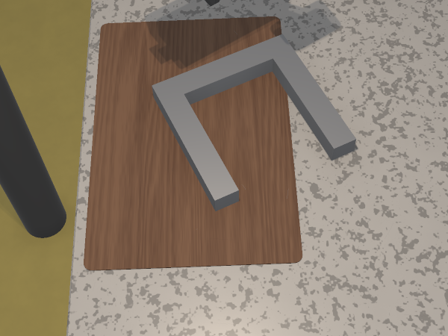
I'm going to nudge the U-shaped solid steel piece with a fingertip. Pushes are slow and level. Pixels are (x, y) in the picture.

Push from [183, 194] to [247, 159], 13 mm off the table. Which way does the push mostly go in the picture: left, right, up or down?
right

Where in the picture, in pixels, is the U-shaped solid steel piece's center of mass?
[244, 106]

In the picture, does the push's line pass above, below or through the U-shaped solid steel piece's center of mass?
Below it

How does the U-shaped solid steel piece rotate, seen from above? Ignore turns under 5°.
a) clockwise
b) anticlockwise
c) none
b
